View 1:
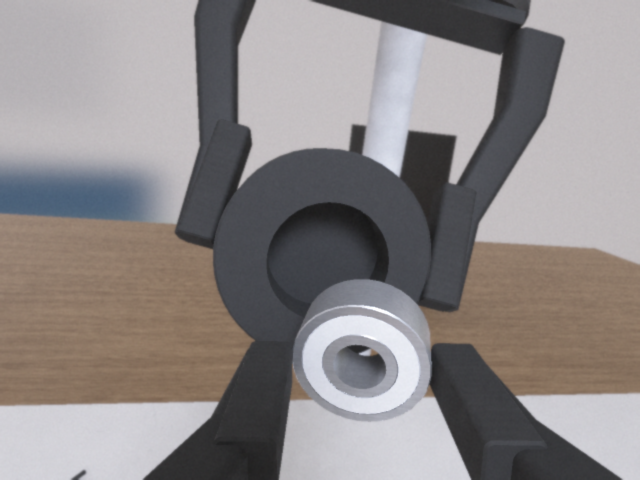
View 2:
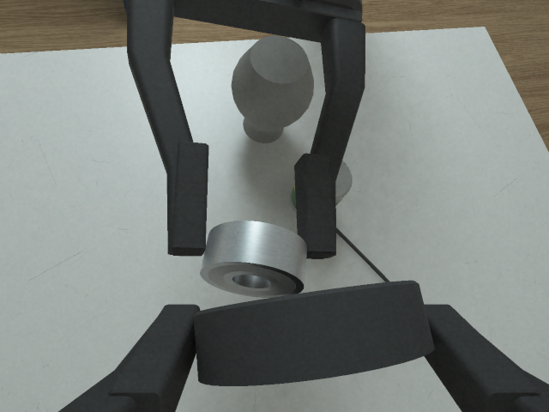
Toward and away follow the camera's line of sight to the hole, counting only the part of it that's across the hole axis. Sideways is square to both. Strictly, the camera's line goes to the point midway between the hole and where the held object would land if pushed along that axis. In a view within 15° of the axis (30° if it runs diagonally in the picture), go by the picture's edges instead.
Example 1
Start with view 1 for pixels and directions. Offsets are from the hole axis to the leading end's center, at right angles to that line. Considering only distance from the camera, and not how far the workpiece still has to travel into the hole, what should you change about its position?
Move it closer to the camera

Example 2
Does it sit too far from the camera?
Yes.

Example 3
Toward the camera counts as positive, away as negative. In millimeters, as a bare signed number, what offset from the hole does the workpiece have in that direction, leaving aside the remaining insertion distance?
-20.1

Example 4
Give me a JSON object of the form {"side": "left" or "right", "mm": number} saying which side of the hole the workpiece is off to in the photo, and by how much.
{"side": "right", "mm": 0.6}

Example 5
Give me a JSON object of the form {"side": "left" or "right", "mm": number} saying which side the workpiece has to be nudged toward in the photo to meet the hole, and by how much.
{"side": "left", "mm": 0.6}

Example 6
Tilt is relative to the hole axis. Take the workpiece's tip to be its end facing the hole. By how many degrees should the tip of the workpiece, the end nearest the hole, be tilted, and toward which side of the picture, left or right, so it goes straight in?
20° to the left

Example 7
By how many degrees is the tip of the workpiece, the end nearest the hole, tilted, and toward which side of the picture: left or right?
20° to the right
